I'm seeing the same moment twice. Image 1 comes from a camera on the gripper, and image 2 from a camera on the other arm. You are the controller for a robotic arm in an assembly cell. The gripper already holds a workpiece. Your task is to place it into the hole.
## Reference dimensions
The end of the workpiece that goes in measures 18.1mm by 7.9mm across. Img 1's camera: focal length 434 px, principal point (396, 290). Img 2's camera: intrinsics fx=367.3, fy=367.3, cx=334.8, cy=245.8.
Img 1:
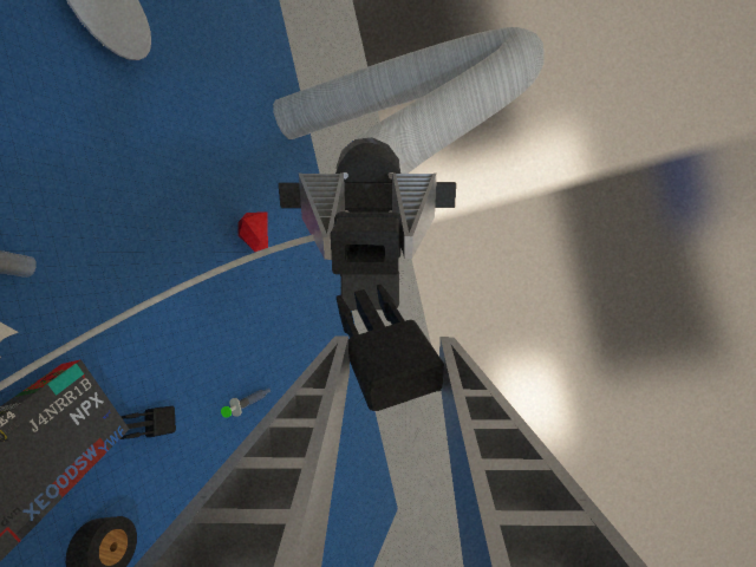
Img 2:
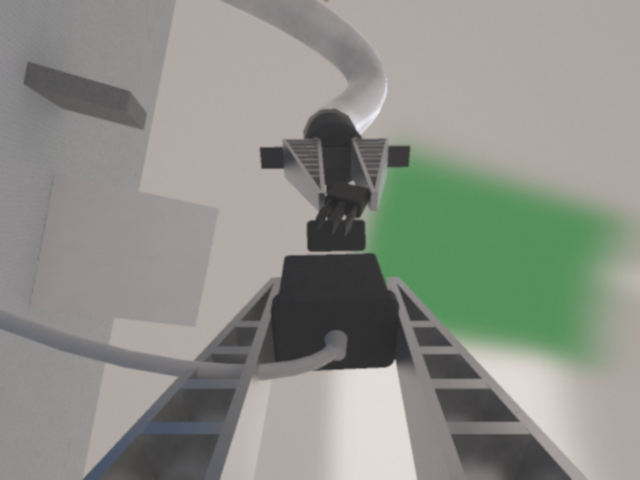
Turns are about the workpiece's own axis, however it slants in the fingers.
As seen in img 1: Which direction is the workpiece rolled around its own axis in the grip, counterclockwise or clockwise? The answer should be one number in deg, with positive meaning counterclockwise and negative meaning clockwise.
+6.1
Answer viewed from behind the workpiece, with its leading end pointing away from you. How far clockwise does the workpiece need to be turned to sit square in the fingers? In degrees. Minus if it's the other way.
+6.1
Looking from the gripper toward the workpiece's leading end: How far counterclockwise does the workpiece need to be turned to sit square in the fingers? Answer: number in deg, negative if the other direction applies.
-6.1
